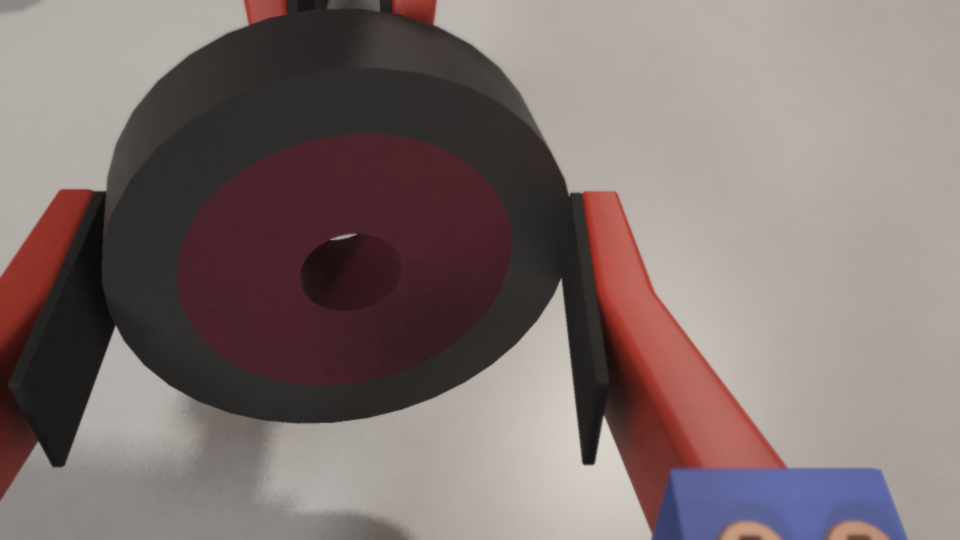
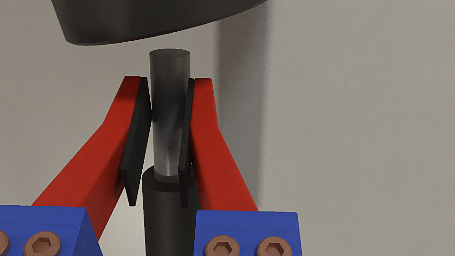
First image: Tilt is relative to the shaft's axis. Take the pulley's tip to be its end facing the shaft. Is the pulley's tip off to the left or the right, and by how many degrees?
The left, 13°

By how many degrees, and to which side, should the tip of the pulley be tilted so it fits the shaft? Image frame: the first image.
13° to the right

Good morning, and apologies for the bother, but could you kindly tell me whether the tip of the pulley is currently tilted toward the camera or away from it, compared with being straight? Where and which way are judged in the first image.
Away

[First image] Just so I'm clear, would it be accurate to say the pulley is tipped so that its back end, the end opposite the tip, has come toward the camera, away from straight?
Yes

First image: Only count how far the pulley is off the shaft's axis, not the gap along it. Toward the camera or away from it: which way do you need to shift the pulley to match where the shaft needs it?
Toward

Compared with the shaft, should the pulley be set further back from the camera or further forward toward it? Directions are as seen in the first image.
Further forward
